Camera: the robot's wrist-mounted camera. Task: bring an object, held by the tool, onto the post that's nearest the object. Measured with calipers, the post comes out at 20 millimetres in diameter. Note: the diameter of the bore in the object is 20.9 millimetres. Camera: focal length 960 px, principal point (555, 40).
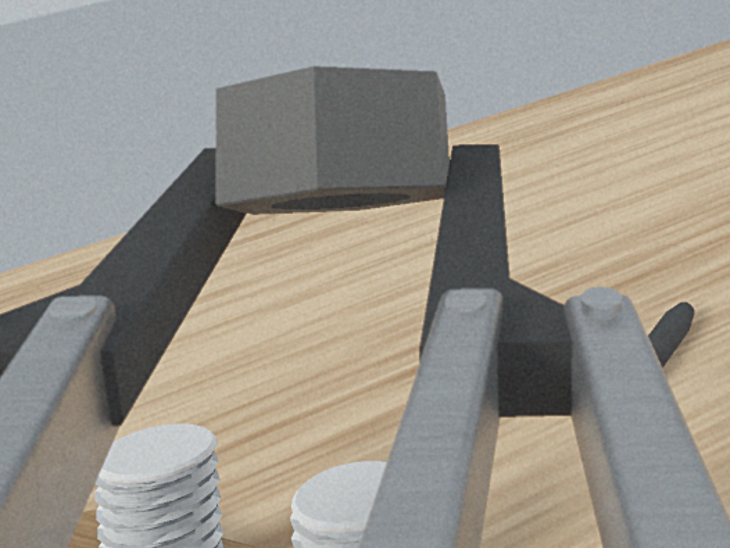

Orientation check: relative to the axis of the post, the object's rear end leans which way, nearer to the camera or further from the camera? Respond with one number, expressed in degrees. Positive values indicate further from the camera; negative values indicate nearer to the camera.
+17
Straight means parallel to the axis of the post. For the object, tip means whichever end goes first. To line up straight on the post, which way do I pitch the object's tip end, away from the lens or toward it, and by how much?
Away from the lens, 17°
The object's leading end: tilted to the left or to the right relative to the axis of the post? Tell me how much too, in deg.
left, 1 degree
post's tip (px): (356, 490)
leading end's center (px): (341, 201)
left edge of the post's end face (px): (295, 499)
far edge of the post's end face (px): (354, 462)
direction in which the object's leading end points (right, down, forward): [0.09, 0.97, -0.24]
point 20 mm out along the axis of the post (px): (349, 362)
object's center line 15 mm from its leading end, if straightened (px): (336, 103)
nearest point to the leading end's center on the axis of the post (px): (341, 201)
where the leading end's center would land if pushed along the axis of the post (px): (356, 490)
